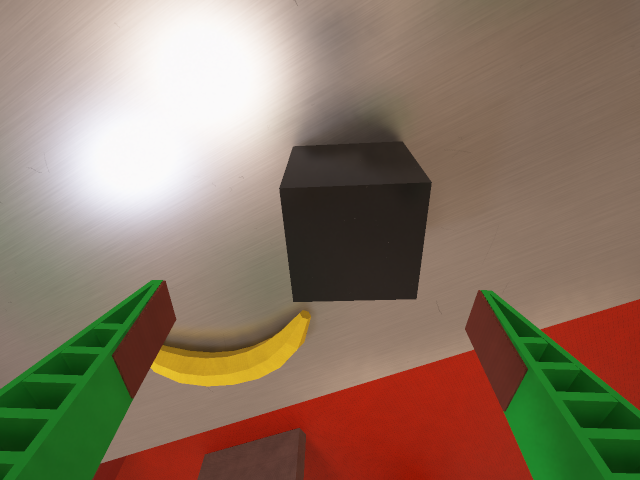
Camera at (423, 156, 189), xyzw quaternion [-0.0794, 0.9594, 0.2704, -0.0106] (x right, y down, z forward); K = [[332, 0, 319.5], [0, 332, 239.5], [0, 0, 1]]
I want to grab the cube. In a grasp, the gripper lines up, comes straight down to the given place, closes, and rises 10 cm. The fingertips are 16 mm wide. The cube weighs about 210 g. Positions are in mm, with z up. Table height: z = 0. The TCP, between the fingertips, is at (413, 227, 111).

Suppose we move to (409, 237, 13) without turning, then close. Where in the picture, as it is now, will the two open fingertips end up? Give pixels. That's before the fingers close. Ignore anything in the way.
(248, 200) and (409, 205)

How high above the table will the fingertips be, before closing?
13 mm

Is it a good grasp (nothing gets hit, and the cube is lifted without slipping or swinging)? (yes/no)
yes

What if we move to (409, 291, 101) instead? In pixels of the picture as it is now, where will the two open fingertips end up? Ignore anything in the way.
(199, 396) and (413, 403)
